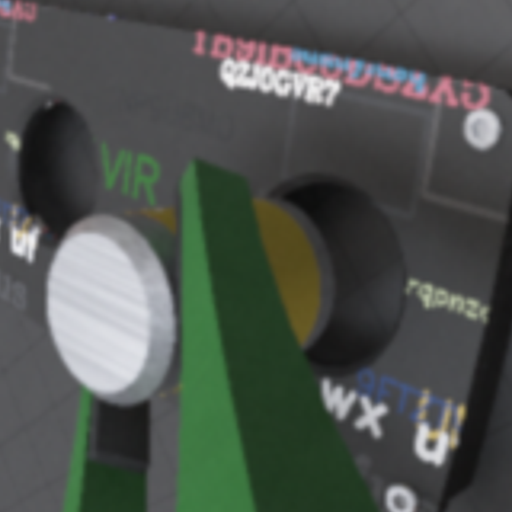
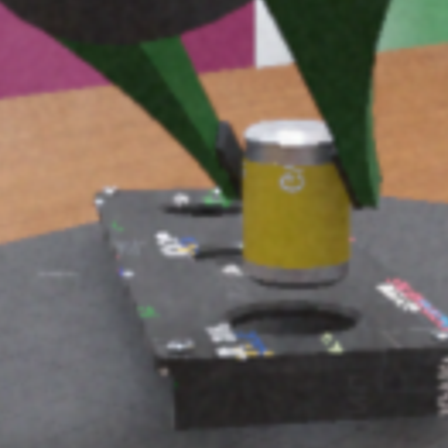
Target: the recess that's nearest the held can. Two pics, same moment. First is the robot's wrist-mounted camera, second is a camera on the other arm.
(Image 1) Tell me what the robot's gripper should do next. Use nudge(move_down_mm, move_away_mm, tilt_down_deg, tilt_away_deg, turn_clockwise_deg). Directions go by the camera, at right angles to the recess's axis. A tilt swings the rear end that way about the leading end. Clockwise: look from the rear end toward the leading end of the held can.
nudge(1.4, -0.9, 0, 0, 0)
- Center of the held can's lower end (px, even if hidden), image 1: [277, 276]
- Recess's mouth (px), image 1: [318, 276]
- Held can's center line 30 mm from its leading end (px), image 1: [122, 308]
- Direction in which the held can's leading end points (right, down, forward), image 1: [0.73, -0.02, 0.69]
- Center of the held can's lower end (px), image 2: [296, 279]
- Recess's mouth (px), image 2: [293, 317]
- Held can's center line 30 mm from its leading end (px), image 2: [297, 146]
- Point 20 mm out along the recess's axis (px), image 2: [294, 229]
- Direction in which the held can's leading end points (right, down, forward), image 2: [0.00, 0.99, 0.17]
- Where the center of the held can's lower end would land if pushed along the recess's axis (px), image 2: [296, 315]
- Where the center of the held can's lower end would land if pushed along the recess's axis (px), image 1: [311, 268]
